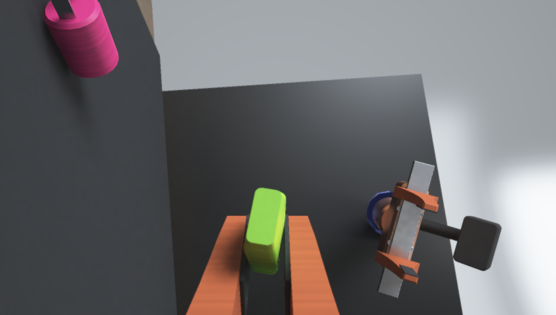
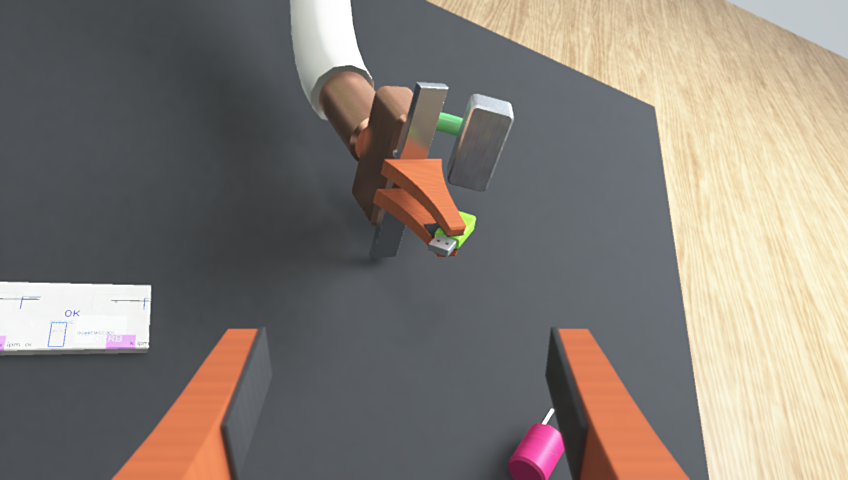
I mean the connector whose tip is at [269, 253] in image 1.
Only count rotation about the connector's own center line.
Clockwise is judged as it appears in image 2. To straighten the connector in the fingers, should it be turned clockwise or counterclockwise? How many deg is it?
9.6 degrees clockwise

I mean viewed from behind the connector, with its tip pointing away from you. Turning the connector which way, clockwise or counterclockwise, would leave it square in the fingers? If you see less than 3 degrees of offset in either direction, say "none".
counterclockwise
